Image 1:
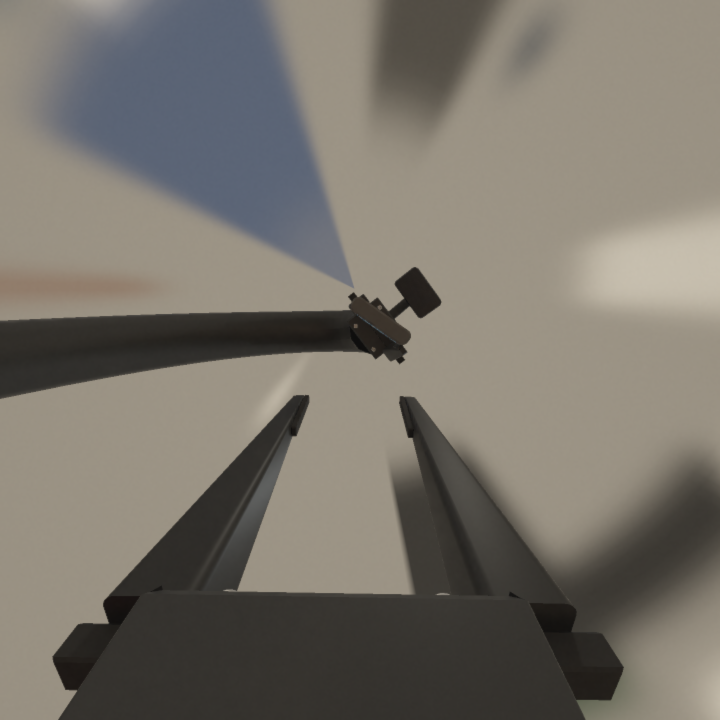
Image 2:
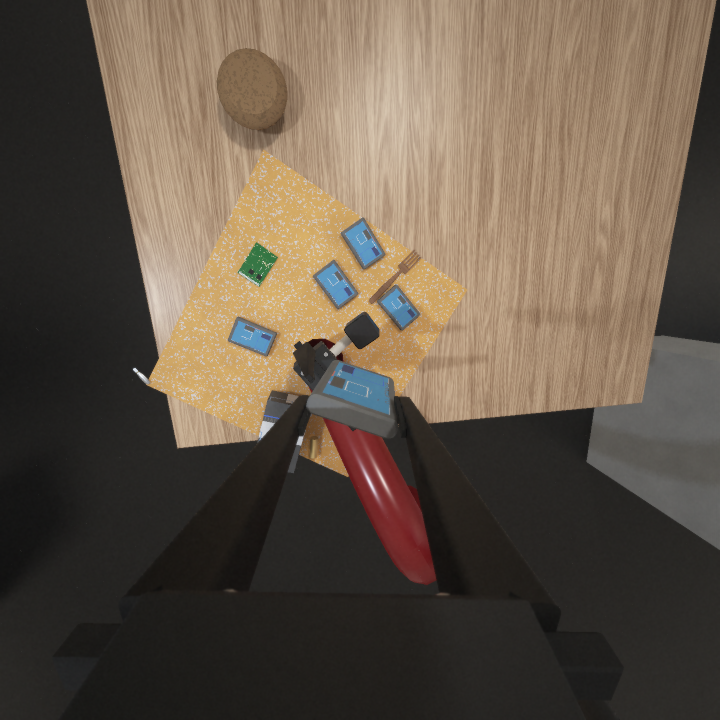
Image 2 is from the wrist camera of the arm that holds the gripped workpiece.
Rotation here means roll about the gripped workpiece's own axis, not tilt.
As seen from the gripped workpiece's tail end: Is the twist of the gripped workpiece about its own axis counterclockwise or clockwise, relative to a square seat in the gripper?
clockwise
